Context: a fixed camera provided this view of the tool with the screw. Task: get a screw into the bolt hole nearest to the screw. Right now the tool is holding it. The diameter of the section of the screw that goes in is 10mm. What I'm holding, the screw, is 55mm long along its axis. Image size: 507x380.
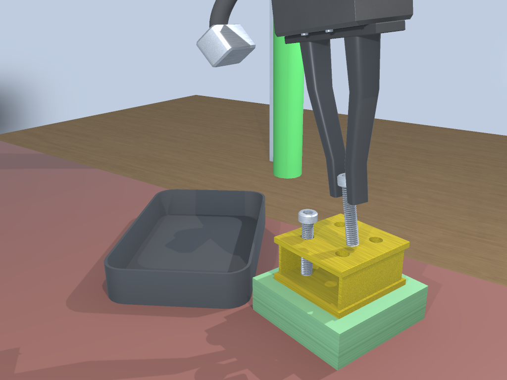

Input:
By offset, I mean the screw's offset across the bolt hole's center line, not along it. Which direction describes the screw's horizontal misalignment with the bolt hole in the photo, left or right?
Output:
Right
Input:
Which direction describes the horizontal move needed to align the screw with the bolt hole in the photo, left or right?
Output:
Left
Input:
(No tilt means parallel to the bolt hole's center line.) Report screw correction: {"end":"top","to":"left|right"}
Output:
{"end":"top","to":"right"}
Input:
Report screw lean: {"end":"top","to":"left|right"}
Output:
{"end":"top","to":"left"}
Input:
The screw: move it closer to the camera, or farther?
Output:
Closer
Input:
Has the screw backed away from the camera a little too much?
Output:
Yes
